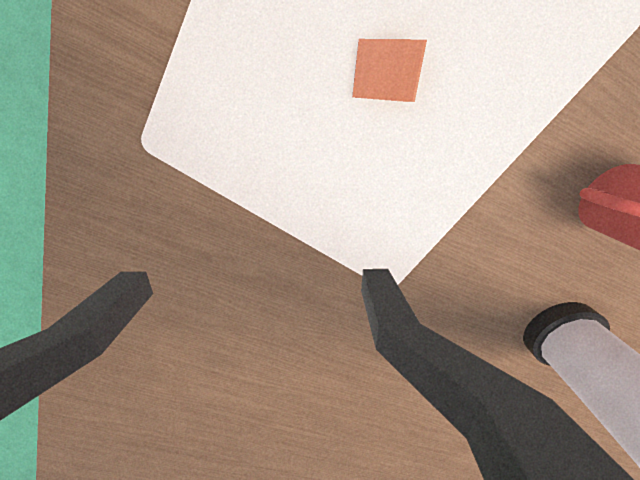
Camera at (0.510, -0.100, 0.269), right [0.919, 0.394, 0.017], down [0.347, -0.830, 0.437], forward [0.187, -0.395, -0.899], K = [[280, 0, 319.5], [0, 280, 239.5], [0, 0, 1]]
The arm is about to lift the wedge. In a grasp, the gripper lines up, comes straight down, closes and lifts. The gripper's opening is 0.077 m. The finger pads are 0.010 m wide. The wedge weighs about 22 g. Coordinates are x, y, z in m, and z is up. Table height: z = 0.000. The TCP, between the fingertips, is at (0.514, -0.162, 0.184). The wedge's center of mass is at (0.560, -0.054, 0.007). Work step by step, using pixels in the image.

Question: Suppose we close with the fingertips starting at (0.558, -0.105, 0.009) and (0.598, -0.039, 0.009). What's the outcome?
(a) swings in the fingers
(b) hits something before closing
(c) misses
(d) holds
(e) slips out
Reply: Open fingertips: (362, 132) and (443, 73)
Their height above the table: 0.009 m
Way in: clear.
The fingers overlap it by 0.012 m from their tips.
They meet a corner or a slope.
That's too steep for friction to hold.
Answer: e
